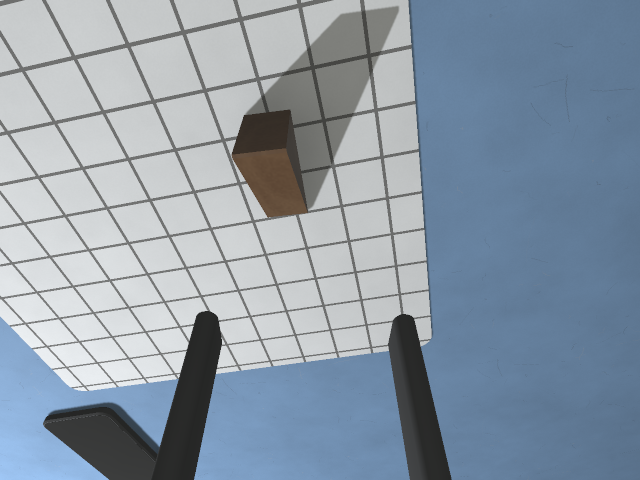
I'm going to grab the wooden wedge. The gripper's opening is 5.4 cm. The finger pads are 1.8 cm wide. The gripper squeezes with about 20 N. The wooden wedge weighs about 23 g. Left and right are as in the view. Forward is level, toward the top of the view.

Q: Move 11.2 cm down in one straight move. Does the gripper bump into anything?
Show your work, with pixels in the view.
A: Path of the gripper's tip: [305, 328] to [309, 160]
Height above the table: 13.0 cm to 1.8 cm
After 9.1 cm, a finger hits the wooden wedge at [244, 166].
Answer: Yes

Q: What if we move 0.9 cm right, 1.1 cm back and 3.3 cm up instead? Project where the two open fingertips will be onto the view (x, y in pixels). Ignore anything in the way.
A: [239, 447] and [433, 449]

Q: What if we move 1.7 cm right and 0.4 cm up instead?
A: [272, 336] and [443, 338]

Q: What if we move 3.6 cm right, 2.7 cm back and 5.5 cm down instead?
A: [328, 271] and [446, 273]

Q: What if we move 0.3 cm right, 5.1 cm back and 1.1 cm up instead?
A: [243, 441] and [388, 442]

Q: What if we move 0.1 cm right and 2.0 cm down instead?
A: [232, 283] and [384, 285]

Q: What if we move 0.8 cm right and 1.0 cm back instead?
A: [248, 347] and [409, 349]
